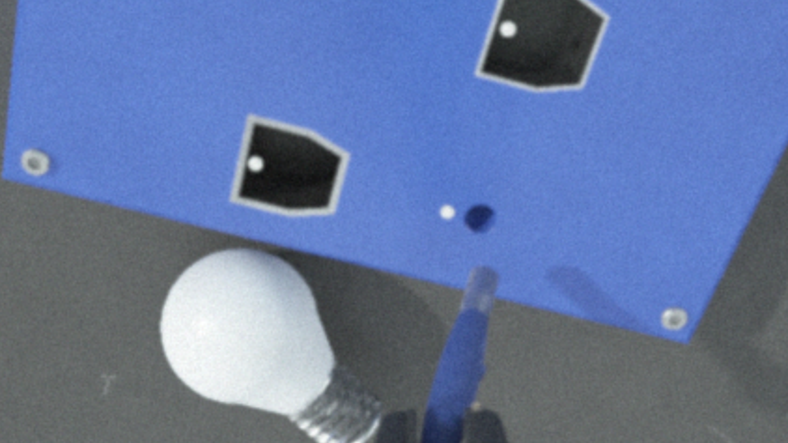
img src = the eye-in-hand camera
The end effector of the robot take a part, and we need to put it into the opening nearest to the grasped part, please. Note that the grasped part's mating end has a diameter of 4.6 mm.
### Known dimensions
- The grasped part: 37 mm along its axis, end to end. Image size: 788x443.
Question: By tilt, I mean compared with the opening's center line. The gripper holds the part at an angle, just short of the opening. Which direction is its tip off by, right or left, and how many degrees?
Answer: Right, 17 degrees
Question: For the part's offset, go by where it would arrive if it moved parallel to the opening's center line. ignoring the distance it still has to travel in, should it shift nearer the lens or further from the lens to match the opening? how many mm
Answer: nearer the lens, 3.7 mm
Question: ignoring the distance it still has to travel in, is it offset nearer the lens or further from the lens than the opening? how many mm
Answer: further from the lens, 3.7 mm
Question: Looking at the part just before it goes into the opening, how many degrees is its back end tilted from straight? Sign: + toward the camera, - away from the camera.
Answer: -19°
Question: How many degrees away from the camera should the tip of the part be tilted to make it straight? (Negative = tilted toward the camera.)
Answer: 19°
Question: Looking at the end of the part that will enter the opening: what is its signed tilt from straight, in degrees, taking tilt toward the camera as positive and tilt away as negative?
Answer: 19°
